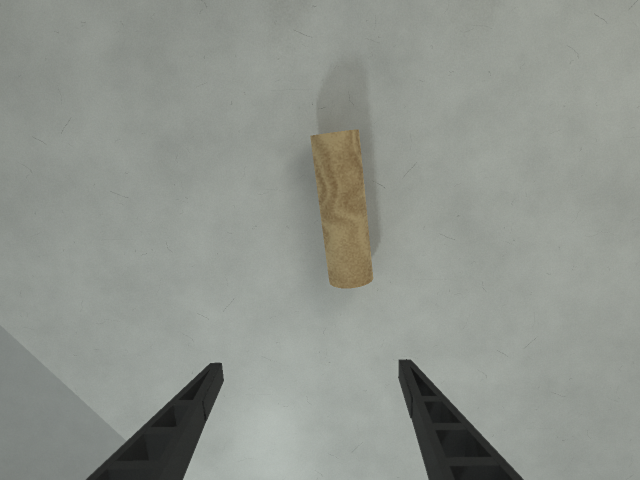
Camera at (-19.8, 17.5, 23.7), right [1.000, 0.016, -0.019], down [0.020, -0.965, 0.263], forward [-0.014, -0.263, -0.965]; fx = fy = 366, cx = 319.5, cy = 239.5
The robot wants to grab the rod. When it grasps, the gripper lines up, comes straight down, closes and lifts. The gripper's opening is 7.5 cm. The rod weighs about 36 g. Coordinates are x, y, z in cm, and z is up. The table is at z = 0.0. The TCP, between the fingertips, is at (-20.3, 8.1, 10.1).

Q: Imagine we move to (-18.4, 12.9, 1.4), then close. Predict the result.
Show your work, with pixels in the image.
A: Open fingertips: (288, 219) and (409, 216)
Their height above the table: 1.4 cm
Way in: clear.
The fingers overlap it by 1.5 cm from their tips.
Width at the pads: 2.9 cm
Once gripped, the pads press on it about 5° from head-on.
Weight: about 36 g
Center of mass: (343, 209), 0.5 cm horizontally from the middle of where it's gripped
The pads can hold that.
Answer: It's held firmly, and lifts cleanly.

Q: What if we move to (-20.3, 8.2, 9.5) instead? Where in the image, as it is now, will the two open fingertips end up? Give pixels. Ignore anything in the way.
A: (226, 361) and (395, 358)

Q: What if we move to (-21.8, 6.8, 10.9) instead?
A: (183, 407) and (362, 404)
